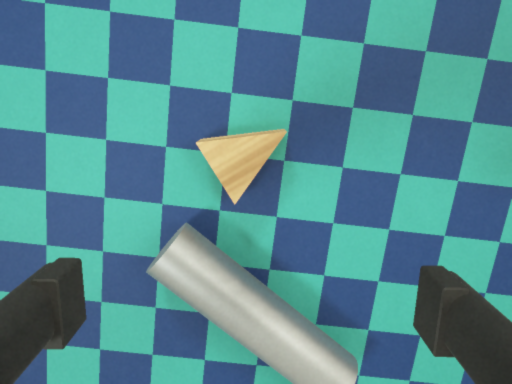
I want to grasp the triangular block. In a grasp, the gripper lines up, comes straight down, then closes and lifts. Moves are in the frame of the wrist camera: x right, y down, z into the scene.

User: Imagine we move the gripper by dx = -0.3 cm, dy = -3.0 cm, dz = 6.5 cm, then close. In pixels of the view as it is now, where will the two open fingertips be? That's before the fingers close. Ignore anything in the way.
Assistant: [135, 194] and [355, 199]

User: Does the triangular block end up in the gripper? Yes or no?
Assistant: No

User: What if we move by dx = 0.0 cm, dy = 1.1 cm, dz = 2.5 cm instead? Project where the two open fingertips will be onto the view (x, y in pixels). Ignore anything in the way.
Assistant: [112, 302] and [390, 308]

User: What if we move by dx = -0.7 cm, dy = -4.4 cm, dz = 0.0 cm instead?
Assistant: [64, 155] and [395, 162]
